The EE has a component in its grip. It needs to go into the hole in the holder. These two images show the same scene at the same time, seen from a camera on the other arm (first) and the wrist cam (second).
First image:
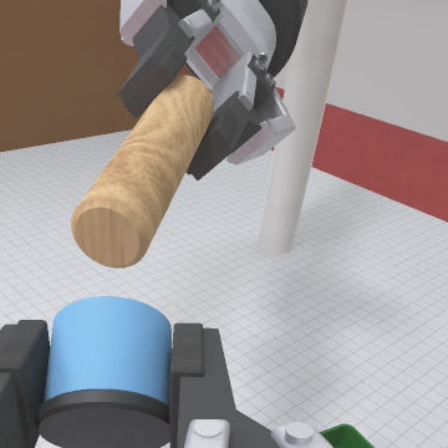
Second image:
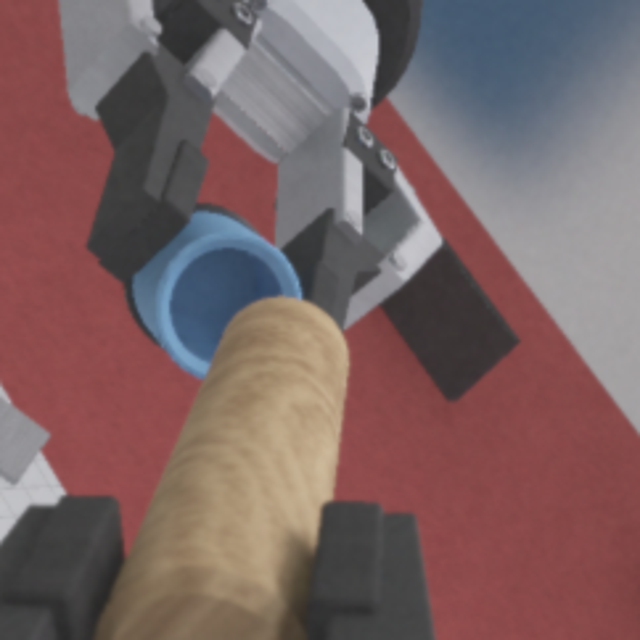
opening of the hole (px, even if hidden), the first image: [112, 328]
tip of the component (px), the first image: [107, 238]
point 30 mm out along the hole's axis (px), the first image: [118, 236]
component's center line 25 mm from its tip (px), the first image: [133, 194]
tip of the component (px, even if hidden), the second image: [284, 357]
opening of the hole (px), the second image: [229, 310]
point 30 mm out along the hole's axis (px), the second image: [272, 349]
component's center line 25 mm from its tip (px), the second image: [270, 408]
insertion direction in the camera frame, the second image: [-0.33, -0.44, 0.84]
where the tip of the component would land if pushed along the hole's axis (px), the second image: [242, 318]
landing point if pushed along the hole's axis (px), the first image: [100, 328]
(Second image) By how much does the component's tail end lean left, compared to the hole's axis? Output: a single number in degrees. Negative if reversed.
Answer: 22
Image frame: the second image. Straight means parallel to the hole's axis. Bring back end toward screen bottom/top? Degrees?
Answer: Toward screen top, 3°
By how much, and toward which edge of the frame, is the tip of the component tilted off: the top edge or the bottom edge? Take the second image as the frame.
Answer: 3° toward the top edge
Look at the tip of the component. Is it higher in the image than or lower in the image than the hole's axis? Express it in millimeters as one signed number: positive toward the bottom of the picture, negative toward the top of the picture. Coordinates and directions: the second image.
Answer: 1.8
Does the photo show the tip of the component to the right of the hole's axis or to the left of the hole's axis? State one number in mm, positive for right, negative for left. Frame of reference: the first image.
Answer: -3.0
